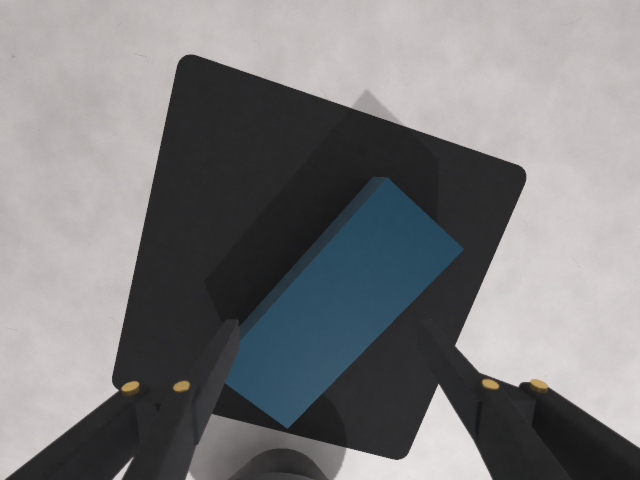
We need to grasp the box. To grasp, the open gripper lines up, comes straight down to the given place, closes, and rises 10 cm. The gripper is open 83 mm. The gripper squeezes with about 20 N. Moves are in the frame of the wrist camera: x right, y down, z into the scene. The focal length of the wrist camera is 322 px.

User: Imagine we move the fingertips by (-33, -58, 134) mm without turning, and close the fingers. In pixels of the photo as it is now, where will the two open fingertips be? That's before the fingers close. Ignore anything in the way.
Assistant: (239, 223) and (333, 224)

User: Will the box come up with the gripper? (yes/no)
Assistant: no

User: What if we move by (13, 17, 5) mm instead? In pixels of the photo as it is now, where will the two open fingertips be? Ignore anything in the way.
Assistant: (269, 366) and (442, 365)

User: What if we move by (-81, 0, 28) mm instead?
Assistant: (105, 319) and (257, 318)
